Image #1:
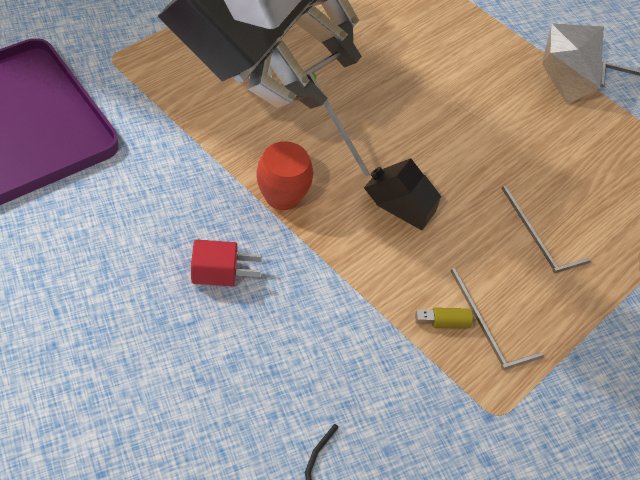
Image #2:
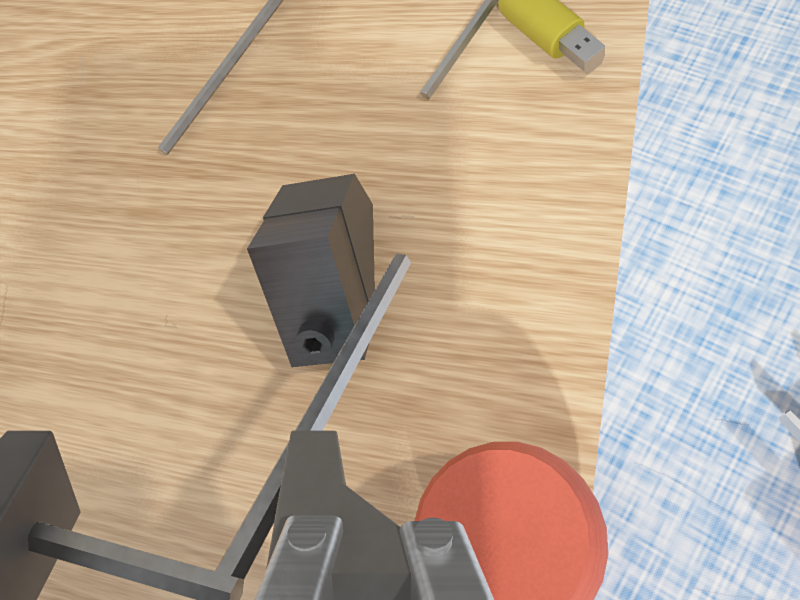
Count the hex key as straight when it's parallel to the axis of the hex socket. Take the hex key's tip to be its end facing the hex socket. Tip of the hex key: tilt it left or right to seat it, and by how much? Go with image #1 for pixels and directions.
Right by 8°

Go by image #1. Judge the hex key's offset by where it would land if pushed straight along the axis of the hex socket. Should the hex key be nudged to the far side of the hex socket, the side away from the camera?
Yes

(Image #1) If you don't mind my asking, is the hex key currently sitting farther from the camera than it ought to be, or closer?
closer

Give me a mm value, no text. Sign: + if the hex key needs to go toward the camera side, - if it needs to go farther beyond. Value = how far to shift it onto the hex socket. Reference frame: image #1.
-42.8

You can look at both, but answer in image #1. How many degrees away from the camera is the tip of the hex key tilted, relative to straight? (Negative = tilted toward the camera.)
-7°
